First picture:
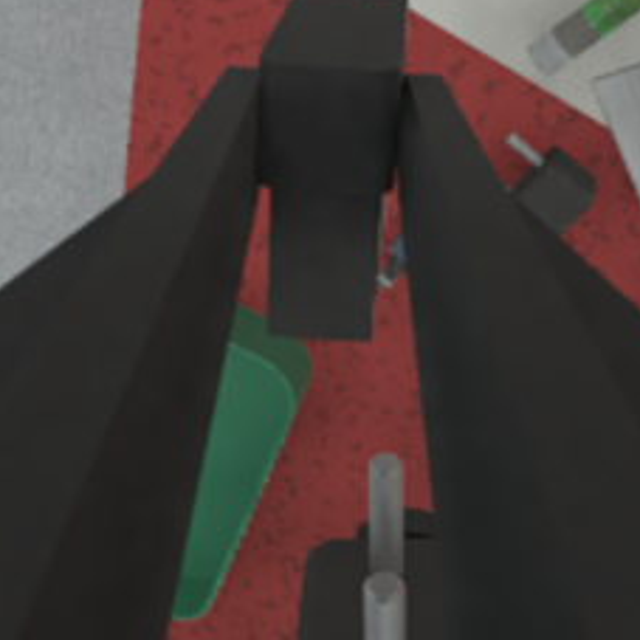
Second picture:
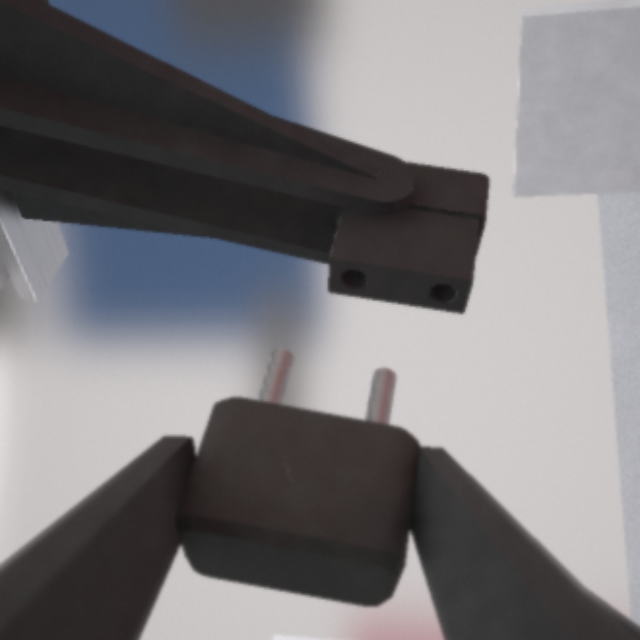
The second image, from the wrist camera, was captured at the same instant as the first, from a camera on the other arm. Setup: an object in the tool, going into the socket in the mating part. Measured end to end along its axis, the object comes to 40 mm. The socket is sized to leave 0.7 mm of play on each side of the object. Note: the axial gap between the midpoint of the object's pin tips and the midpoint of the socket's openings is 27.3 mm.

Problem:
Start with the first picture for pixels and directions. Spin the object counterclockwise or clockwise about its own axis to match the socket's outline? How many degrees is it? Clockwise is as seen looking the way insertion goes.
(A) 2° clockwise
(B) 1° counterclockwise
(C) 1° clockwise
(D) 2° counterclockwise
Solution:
D

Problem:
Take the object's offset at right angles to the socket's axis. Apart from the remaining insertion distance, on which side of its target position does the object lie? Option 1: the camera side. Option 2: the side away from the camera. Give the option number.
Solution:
1

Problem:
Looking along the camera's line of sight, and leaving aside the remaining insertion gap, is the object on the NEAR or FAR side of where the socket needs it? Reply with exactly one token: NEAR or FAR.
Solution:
NEAR
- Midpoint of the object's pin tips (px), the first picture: (385, 518)
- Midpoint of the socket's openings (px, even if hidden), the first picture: (332, 267)
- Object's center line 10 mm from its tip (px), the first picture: (385, 588)
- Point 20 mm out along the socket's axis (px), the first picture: (326, 410)
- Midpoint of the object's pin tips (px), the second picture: (334, 363)
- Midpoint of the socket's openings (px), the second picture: (398, 287)
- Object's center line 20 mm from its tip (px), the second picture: (312, 458)
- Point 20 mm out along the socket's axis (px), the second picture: (385, 363)
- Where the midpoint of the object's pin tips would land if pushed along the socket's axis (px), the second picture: (358, 254)
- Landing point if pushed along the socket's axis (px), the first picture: (397, 312)
